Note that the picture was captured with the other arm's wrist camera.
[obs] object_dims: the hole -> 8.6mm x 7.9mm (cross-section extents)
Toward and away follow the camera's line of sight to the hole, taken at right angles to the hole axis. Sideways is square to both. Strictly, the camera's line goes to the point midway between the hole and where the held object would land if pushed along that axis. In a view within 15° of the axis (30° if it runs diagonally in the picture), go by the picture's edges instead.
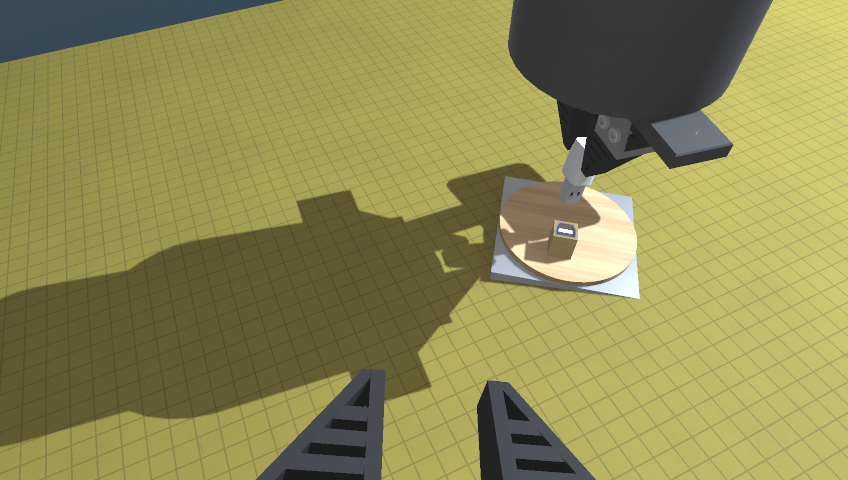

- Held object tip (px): [567, 198]
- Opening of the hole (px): [566, 229]
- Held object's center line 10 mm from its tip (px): [574, 181]
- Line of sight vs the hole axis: 45.3°
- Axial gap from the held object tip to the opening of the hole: 9.5 mm
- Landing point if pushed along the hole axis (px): [562, 213]
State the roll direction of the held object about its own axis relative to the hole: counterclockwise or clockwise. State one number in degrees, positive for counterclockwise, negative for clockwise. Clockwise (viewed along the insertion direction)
+27.4
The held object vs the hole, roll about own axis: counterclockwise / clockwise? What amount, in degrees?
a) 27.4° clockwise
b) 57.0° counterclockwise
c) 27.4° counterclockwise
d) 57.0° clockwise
c
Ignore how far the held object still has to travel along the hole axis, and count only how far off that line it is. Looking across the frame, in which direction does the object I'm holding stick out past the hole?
To the left.
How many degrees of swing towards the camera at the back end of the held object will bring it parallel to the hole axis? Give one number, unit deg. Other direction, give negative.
+9.3
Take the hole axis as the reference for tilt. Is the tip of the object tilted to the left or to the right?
The tip is tilted to the left.
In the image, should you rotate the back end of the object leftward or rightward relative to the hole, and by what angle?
Leftward, 3.2°
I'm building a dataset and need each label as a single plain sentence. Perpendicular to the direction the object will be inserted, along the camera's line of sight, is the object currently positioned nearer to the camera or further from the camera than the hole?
It is positioned further from the camera.
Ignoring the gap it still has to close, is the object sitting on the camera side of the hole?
No
